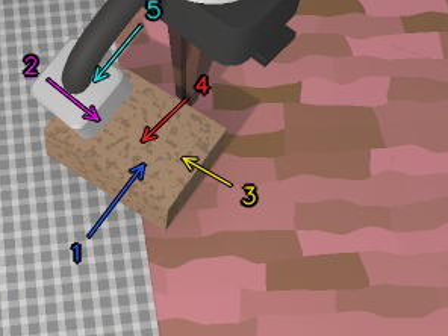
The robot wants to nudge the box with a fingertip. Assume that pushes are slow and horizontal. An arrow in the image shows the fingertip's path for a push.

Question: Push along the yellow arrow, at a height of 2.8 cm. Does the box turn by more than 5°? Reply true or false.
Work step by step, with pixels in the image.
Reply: The push goes from (230, 185) to (183, 158).
In the image, it goes mostly left.
The center of mass is at (134, 141). Projected to the push's height, it's at (134, 132).
The push's line passes through the center of mass.
Pushing left, through the center of mass, slides it with almost no turn.
Answer: false
